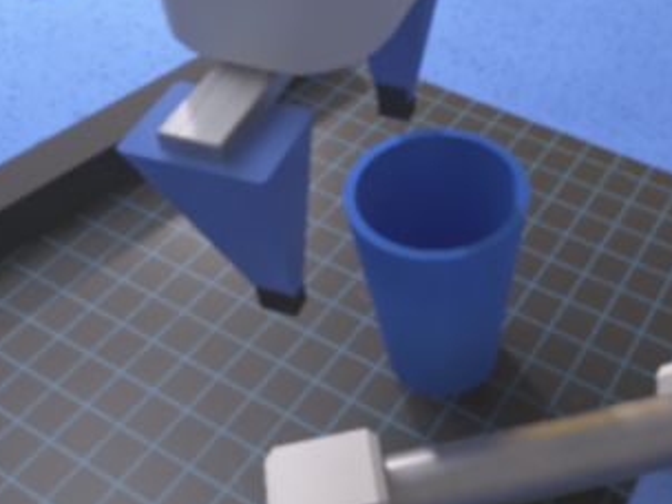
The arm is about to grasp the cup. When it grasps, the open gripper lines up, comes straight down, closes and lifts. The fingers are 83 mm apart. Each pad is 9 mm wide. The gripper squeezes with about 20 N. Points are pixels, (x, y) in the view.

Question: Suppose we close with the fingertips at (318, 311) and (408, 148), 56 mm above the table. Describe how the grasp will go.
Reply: It slips out as the fingers close.
